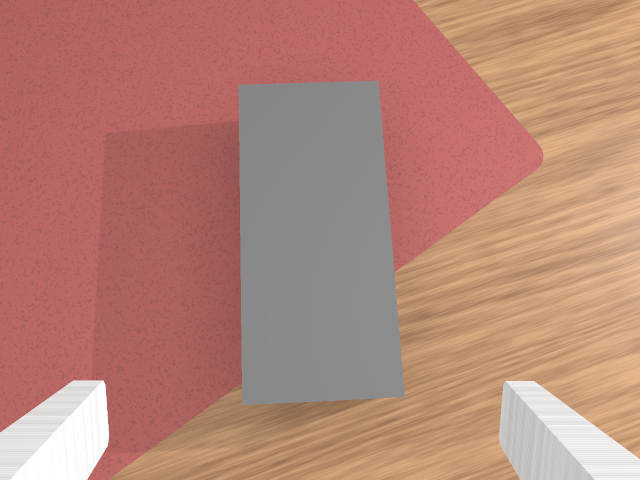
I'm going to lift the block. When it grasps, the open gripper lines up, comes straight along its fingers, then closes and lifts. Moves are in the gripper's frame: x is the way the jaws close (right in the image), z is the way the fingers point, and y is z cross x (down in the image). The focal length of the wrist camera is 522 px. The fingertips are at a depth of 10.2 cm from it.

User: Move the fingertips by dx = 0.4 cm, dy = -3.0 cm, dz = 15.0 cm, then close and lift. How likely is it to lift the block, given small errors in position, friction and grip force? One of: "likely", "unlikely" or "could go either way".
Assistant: likely

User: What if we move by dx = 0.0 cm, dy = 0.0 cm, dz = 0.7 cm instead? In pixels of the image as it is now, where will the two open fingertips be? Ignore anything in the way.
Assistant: [120, 392] and [488, 393]

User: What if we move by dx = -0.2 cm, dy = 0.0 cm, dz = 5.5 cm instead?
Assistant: [169, 318] and [427, 319]

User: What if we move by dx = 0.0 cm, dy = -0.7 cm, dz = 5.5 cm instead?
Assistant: [176, 291] and [435, 293]
